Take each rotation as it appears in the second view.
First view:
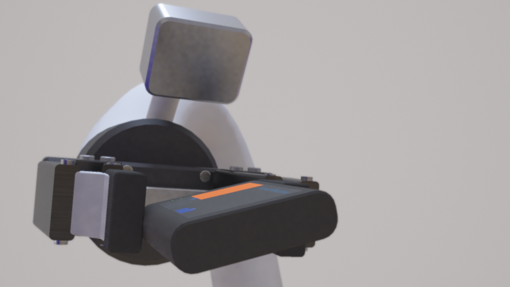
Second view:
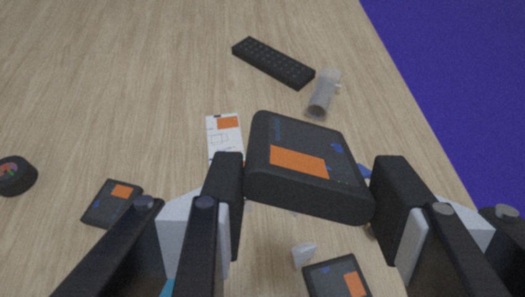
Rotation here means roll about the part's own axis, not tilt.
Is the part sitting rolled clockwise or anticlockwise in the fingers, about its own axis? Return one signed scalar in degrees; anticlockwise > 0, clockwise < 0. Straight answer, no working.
-15.8
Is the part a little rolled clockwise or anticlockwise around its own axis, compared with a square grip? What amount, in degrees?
15.8 degrees clockwise
